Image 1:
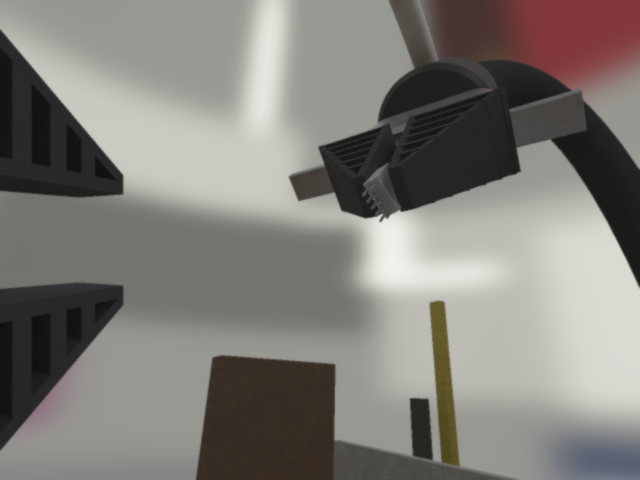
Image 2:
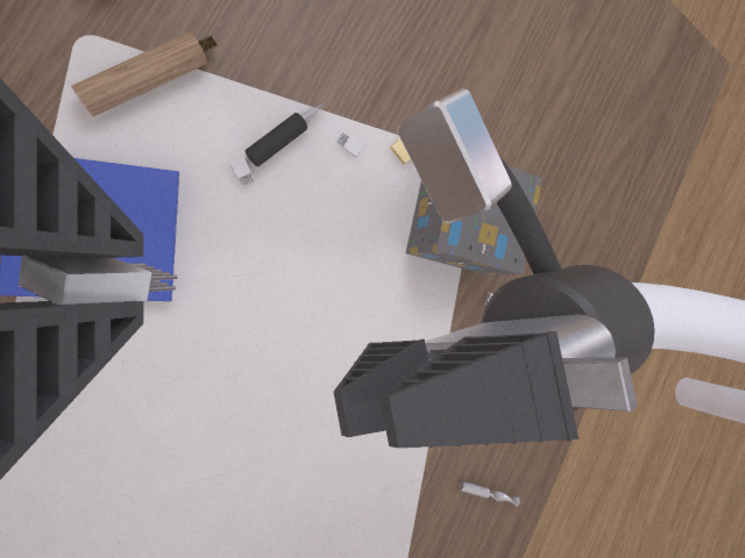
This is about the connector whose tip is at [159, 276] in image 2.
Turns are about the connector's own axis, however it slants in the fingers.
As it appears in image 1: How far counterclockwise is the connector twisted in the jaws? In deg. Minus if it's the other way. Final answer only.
16
